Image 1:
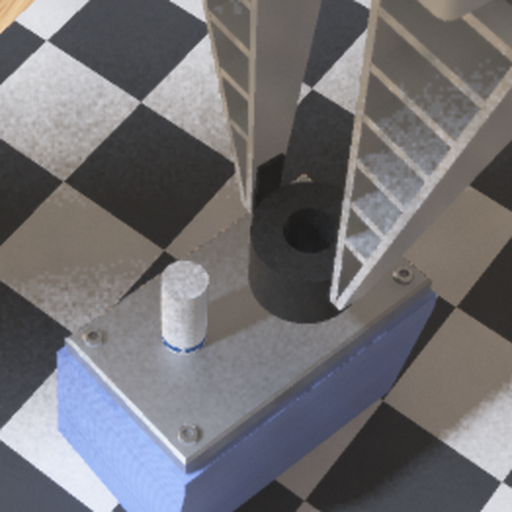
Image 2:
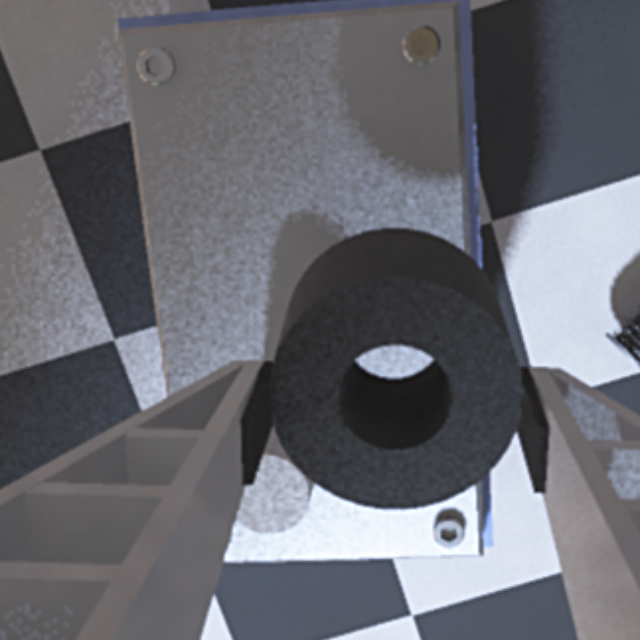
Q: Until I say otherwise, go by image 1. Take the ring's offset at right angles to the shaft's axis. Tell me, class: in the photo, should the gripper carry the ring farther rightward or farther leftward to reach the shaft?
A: It should carry it farther leftward.
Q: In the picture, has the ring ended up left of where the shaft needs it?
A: No
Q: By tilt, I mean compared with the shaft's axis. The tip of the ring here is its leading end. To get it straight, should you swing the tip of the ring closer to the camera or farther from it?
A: closer
